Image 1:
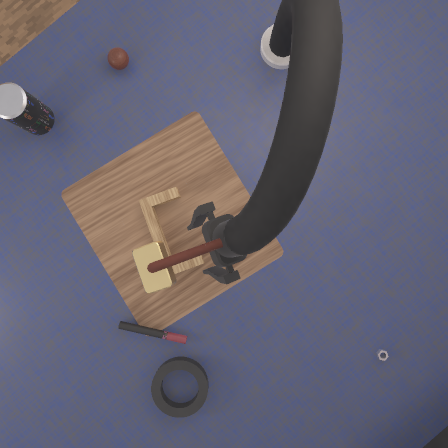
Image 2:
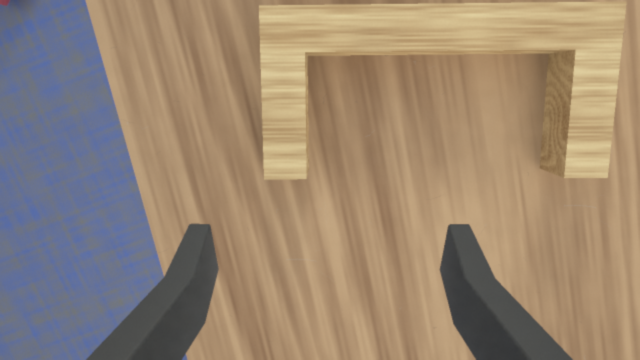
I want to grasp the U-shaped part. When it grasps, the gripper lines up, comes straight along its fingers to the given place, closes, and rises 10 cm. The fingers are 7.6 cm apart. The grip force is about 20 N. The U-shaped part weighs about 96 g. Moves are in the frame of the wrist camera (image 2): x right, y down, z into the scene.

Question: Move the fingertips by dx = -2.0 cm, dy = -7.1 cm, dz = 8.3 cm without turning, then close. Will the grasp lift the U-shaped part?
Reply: Yes

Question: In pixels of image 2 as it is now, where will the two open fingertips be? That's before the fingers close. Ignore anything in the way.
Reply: (210, 85) and (361, 84)

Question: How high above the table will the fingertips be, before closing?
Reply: 0.9 cm

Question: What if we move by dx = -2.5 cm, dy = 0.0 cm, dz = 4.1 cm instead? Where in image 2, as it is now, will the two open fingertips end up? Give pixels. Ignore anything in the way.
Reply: (176, 234) and (358, 234)

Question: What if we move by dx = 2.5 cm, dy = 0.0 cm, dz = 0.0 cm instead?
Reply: (290, 248) and (519, 248)

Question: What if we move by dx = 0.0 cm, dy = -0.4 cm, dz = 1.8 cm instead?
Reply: (225, 230) and (431, 231)

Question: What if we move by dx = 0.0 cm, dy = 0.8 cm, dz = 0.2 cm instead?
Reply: (215, 271) and (442, 272)

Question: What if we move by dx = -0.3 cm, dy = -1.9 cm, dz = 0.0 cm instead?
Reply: (204, 192) and (433, 192)

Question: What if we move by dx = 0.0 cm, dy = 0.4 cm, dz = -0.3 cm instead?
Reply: (213, 261) and (445, 262)

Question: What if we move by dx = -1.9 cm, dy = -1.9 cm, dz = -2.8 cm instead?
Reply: (124, 191) and (401, 191)
